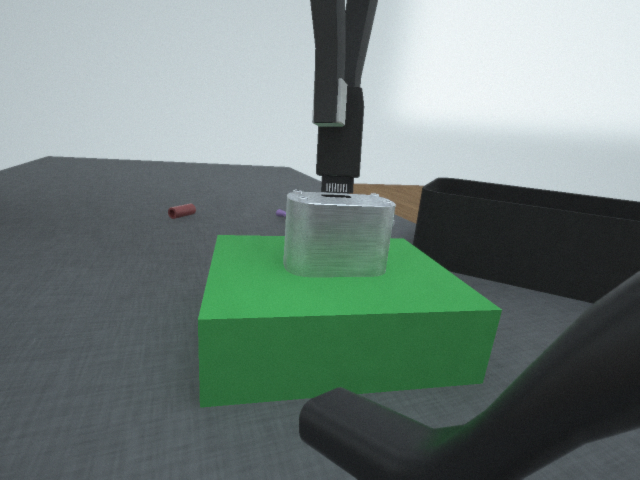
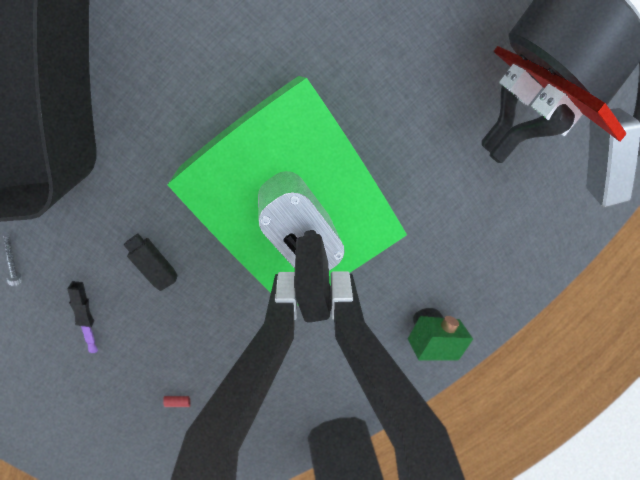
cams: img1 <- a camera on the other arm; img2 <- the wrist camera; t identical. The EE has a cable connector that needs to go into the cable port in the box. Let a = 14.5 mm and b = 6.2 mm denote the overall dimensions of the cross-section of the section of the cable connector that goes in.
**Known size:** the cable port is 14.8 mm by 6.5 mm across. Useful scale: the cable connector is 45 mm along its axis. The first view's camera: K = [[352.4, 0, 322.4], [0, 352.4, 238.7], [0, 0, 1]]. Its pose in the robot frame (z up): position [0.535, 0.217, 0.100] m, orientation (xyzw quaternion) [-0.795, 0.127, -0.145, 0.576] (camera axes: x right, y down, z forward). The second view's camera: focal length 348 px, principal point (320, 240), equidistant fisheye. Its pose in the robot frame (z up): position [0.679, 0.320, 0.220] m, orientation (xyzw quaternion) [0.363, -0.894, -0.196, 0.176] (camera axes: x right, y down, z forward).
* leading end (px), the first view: (337, 192)
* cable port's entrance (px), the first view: (336, 196)
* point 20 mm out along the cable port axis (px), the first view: (340, 153)
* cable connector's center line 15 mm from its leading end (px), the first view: (339, 159)
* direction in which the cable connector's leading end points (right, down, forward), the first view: [-0.05, 0.99, 0.13]
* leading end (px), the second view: (312, 242)
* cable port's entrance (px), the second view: (295, 245)
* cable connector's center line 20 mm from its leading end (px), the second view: (312, 267)
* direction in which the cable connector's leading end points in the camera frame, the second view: [-0.02, -0.56, 0.83]
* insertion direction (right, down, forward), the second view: [-0.17, -0.48, 0.86]
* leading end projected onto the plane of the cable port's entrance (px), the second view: (311, 239)
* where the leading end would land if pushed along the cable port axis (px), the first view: (336, 199)

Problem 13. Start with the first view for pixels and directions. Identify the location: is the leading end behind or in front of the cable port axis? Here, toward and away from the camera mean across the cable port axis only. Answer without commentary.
in front

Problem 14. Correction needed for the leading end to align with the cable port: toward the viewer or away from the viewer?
away

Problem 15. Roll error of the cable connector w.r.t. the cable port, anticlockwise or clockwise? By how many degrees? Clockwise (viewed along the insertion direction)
20 degrees clockwise

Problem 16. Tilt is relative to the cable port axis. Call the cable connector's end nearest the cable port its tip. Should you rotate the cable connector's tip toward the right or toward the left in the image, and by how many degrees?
Toward the left, 2°

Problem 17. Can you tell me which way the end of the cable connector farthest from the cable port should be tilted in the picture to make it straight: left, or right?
Right

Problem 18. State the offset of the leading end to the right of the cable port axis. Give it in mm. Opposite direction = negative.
0.2

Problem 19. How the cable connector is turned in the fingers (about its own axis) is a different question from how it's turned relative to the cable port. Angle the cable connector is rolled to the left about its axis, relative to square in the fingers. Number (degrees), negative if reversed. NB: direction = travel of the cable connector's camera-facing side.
-13

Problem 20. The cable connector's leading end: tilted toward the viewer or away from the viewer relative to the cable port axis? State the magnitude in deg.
10 degrees toward

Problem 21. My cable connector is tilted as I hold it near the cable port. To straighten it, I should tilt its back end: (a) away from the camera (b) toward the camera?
b

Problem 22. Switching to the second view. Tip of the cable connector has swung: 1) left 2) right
2

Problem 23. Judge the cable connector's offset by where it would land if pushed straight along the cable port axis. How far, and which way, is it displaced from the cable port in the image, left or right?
8.6 mm right

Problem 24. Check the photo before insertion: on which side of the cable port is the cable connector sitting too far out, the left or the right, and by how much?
The right, 8.6 mm
